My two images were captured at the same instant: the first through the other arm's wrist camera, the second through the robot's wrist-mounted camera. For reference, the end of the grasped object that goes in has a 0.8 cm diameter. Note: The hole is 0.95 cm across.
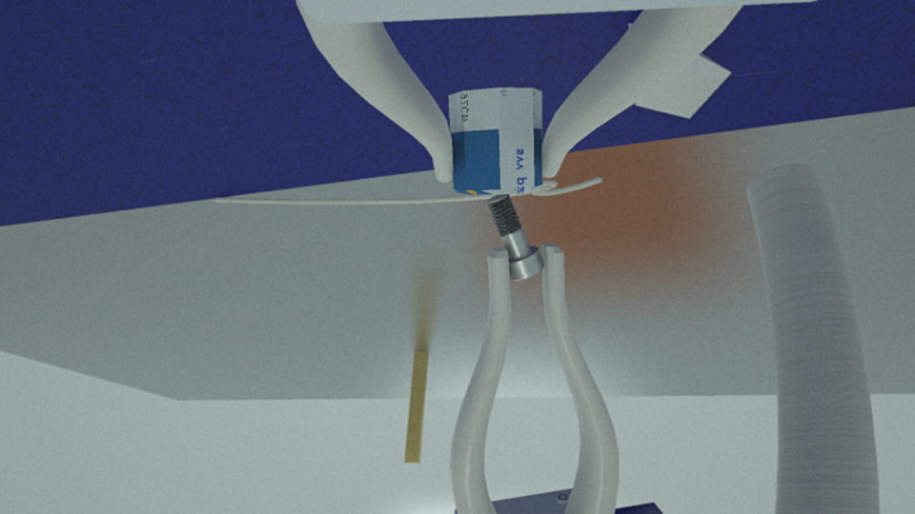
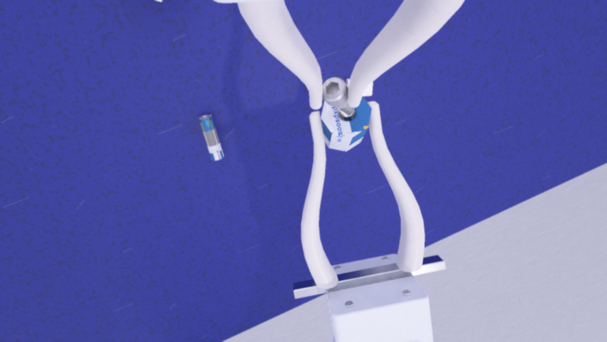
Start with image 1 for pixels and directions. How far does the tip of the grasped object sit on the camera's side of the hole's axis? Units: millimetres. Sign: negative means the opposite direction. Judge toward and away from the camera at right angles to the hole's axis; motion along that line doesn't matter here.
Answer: -0.4

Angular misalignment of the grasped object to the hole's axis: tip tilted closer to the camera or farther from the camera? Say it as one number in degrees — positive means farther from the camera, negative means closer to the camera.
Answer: -6

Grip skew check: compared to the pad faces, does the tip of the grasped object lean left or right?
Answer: Left

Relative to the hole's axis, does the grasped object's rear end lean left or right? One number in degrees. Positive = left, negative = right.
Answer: -20
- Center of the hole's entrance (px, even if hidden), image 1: (497, 191)
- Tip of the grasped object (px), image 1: (497, 196)
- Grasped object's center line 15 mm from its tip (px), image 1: (514, 238)
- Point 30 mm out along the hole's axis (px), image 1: (500, 282)
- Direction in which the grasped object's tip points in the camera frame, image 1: [-0.38, -0.89, -0.26]
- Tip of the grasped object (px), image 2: (347, 110)
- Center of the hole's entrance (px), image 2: (347, 112)
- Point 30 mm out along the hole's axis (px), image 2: (354, 87)
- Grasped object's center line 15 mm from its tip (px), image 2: (339, 99)
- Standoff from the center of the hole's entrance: 1.8 mm
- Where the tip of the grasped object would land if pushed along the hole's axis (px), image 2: (347, 111)
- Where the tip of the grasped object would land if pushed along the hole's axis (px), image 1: (497, 191)

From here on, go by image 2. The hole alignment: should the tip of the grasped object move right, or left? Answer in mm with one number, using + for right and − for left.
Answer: 0.1
